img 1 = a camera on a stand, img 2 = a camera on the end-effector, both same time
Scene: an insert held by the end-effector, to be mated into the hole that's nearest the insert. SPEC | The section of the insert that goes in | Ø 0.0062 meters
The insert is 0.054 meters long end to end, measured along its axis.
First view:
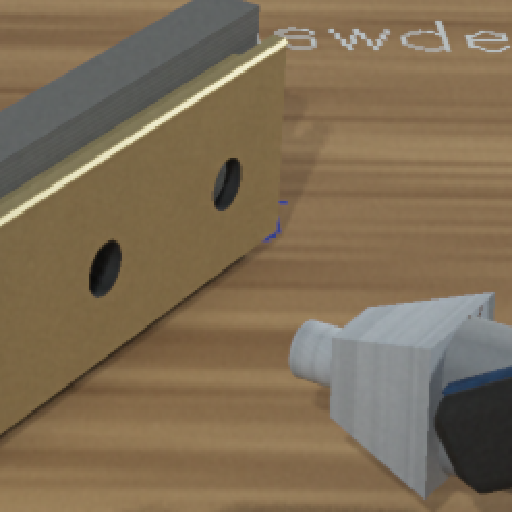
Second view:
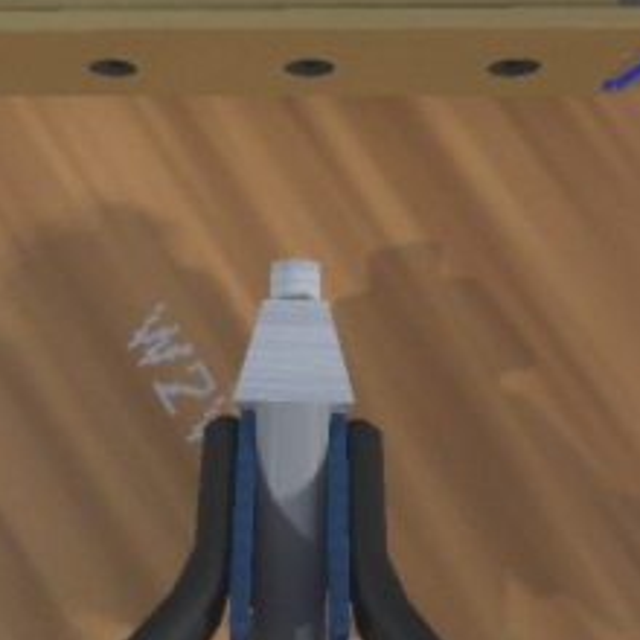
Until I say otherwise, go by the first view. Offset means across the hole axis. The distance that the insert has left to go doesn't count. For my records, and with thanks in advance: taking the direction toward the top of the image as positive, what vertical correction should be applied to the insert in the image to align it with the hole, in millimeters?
+1.3 mm
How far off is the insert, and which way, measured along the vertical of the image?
1.3 mm toward the bottom
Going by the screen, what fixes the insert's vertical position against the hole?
Bring it higher
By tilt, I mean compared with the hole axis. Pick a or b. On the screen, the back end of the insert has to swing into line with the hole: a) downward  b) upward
a
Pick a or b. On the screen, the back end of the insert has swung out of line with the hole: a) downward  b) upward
b
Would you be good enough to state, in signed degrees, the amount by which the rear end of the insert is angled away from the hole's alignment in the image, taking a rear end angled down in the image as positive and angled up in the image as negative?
-2°
